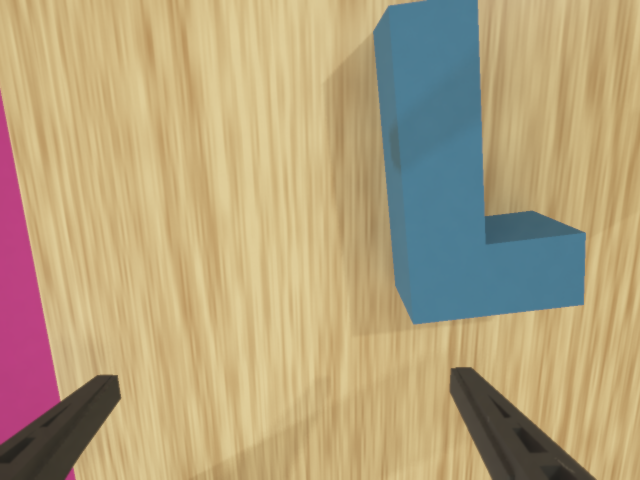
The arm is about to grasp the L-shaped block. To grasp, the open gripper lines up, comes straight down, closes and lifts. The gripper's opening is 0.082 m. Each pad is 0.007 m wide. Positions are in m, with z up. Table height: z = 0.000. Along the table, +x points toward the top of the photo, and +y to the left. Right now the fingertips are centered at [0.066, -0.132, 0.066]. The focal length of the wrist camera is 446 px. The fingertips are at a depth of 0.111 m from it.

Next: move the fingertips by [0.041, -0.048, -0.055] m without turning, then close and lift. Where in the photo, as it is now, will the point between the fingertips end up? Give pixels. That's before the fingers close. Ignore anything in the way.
[434, 186]

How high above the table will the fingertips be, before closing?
0.012 m

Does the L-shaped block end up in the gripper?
Yes.
